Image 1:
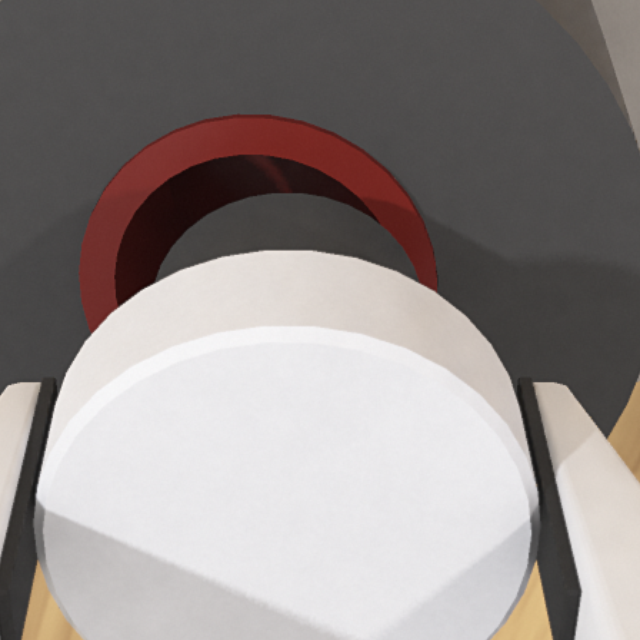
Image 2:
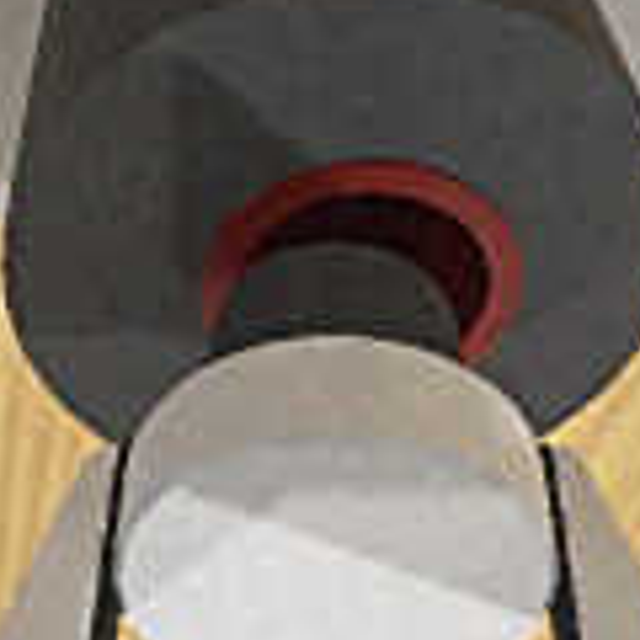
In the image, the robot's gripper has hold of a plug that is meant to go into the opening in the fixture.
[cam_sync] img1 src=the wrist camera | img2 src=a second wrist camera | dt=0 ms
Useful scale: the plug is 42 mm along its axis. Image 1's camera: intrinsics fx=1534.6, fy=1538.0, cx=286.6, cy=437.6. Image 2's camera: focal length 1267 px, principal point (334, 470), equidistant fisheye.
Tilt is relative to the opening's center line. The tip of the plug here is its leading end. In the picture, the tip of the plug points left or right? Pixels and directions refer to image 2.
right
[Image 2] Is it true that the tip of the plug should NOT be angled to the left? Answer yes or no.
no
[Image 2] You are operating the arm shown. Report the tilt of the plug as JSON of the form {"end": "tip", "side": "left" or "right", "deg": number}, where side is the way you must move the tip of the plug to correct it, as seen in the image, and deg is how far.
{"end": "tip", "side": "left", "deg": 4}
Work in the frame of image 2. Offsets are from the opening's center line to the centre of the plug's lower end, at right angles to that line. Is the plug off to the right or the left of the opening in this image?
The left
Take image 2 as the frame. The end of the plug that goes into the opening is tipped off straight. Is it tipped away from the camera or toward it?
away
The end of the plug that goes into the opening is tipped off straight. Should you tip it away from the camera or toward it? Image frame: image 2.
toward
